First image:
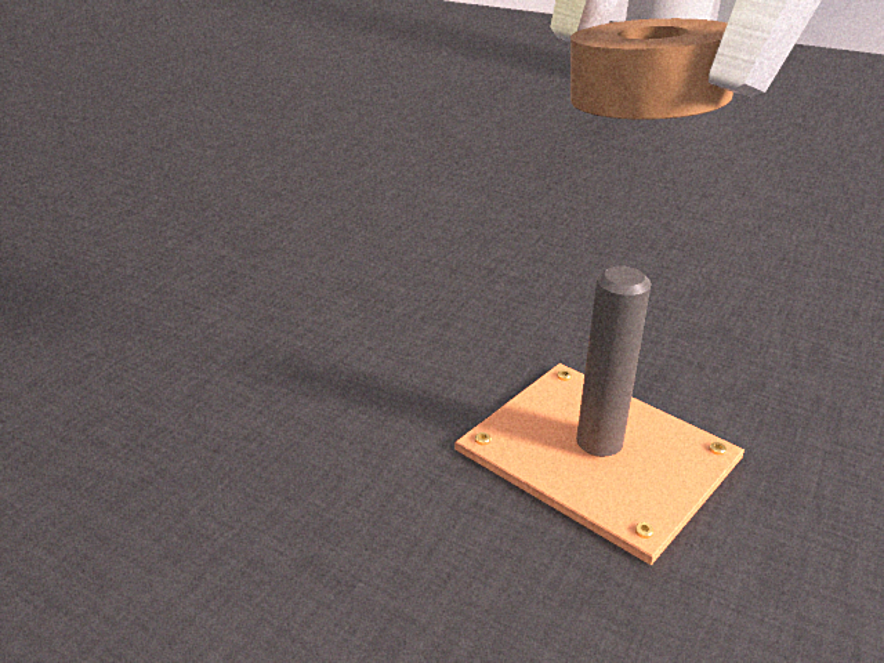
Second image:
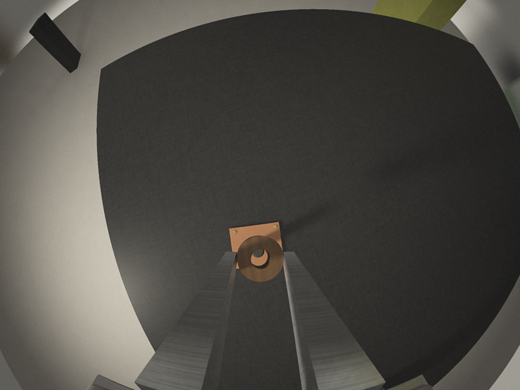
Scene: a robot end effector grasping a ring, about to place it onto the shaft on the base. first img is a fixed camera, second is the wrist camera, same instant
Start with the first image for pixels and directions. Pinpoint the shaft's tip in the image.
[624, 275]
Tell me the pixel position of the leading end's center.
[649, 98]
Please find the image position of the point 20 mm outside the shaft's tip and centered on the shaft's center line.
[636, 199]
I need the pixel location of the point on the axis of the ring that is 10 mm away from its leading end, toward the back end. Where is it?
[651, 49]
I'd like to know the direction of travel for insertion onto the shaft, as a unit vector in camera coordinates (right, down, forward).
[-0.01, 0.84, 0.55]
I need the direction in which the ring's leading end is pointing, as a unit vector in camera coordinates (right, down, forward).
[0.08, 0.87, 0.49]
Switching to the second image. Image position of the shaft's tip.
[257, 251]
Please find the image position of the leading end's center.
[258, 256]
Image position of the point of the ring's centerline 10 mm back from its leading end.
[260, 258]
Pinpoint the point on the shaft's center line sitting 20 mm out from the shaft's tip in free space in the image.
[258, 254]
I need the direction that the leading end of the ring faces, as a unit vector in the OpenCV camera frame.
[-0.14, 0.17, 0.98]
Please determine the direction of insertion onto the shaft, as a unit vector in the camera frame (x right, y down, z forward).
[-0.03, 0.14, 0.99]
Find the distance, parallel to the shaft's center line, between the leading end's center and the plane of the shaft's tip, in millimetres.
43.6 mm
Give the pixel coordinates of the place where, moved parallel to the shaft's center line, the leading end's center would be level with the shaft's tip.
[257, 249]
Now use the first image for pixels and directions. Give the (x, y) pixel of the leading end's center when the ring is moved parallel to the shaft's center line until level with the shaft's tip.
[622, 278]
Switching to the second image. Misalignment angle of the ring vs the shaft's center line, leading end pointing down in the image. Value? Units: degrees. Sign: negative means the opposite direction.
1
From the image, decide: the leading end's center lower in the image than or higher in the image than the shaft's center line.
Higher
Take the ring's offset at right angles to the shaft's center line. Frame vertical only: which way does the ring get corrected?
Toward the bottom
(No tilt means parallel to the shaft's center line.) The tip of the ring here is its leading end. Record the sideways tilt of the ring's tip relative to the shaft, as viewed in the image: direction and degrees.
Left, 6°
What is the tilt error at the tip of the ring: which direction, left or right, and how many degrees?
Left, 6°
